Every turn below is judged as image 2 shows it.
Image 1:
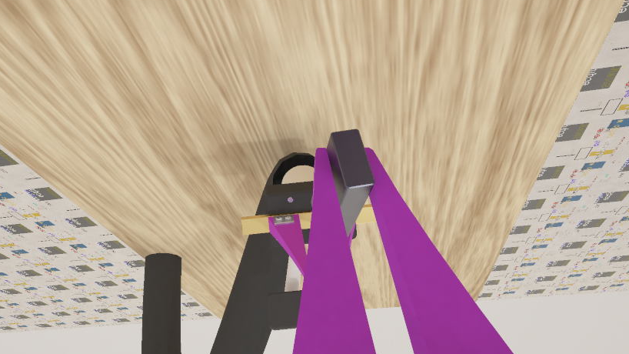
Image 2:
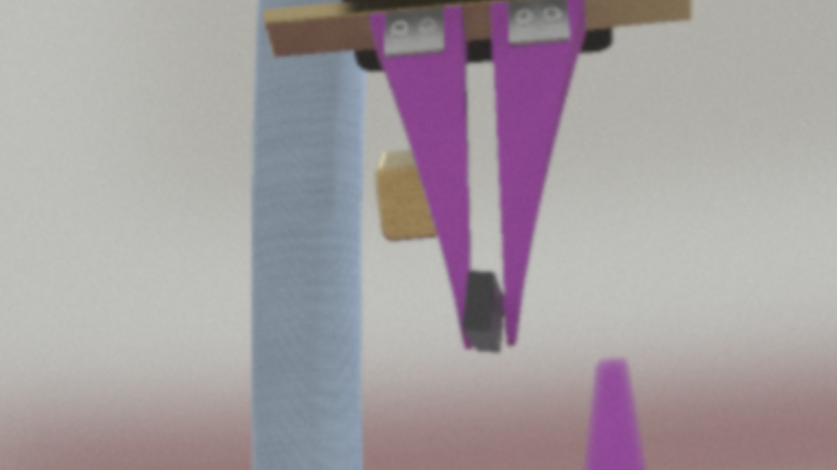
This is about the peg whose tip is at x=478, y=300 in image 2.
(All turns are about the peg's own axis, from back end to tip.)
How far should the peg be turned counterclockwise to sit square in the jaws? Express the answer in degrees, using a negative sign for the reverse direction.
9
